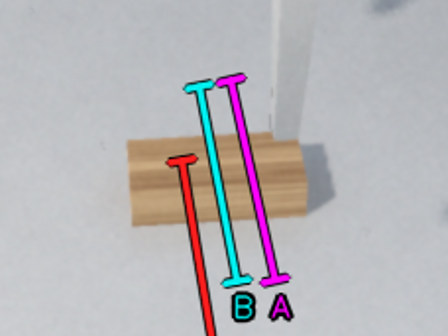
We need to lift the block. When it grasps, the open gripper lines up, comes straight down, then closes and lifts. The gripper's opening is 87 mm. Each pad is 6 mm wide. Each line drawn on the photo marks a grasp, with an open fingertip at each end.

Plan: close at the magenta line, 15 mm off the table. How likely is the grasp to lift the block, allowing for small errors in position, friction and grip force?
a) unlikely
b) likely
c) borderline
a
